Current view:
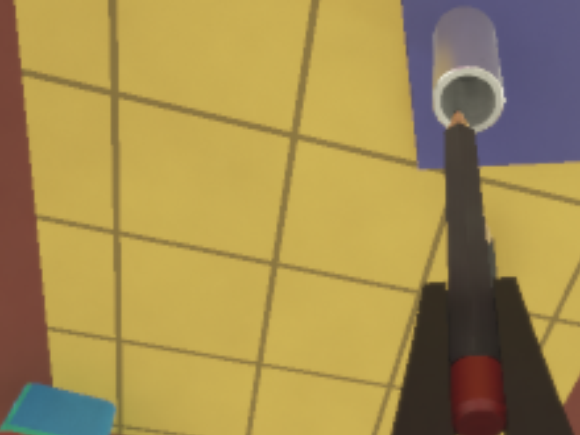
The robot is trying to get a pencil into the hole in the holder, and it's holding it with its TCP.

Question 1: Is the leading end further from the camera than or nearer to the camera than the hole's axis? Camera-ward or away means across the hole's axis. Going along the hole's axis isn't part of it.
nearer
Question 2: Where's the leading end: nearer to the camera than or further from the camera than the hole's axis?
nearer
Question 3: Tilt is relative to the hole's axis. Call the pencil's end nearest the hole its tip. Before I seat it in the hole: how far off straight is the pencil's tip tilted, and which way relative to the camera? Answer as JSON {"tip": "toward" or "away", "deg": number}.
{"tip": "away", "deg": 3}
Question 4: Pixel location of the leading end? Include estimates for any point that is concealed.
(457, 110)
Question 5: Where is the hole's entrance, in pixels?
(468, 101)
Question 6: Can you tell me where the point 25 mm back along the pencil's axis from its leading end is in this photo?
(460, 156)
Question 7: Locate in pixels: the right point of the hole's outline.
(496, 100)
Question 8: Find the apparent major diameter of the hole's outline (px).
56 px
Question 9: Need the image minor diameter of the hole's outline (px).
51 px
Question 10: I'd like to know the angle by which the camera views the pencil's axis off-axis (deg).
23 degrees
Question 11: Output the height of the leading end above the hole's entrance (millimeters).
12.0 mm
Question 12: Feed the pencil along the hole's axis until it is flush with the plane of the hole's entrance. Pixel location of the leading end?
(457, 89)
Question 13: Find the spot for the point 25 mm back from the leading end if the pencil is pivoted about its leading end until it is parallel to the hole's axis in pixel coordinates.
(458, 162)
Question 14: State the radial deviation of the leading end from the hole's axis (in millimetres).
4.6 mm
